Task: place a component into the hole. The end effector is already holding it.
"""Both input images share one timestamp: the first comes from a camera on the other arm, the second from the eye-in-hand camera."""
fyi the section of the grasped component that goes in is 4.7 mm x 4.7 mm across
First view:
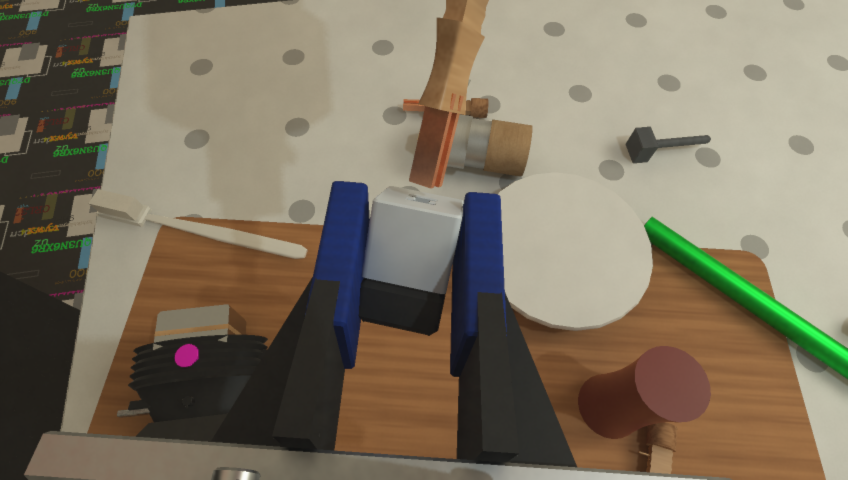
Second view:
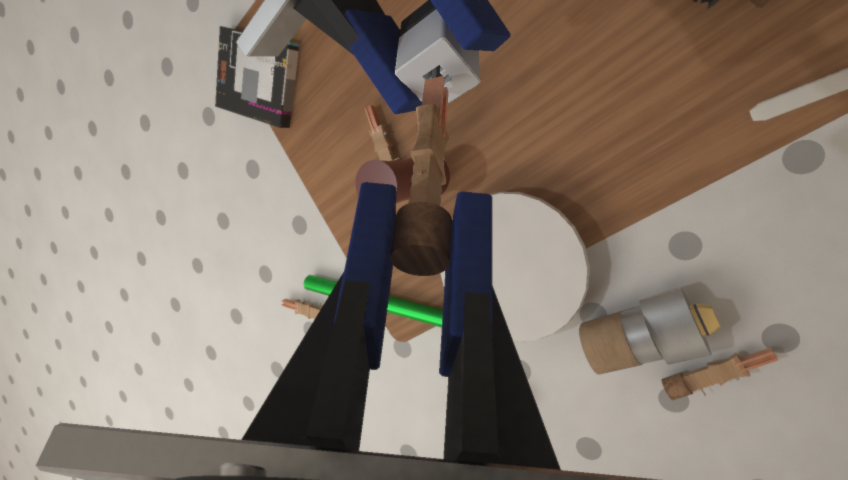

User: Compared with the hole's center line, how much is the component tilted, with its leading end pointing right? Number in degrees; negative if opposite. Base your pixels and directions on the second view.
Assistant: 2
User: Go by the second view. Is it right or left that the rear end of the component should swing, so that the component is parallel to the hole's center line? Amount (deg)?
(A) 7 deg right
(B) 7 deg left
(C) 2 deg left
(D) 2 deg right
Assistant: D
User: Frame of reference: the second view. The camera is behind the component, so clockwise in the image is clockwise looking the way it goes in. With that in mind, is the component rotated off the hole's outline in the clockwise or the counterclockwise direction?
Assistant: It's rotated off in the clockwise direction.
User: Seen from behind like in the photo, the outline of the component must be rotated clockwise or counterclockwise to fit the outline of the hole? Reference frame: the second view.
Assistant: counterclockwise
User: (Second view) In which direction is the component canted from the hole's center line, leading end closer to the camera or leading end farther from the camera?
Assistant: closer
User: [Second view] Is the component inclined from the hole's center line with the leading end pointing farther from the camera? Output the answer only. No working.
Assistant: no
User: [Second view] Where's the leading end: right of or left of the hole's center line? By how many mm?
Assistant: left, 0.2 mm
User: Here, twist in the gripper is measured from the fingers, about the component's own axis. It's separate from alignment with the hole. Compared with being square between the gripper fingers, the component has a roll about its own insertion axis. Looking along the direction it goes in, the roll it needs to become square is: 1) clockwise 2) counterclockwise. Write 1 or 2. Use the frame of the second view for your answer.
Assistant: 1
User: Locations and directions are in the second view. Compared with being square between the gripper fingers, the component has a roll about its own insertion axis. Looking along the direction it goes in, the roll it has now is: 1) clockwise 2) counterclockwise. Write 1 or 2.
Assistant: 2
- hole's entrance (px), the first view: [422, 199]
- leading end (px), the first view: [425, 184]
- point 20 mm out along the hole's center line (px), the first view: [442, 87]
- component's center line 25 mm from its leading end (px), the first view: [458, 40]
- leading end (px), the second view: [436, 85]
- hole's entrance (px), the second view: [437, 78]
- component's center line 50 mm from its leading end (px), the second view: [419, 261]
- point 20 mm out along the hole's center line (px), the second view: [435, 133]
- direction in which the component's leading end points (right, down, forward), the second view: [0.08, -0.84, 0.54]
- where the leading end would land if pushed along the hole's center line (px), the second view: [437, 77]
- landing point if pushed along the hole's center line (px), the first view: [422, 199]
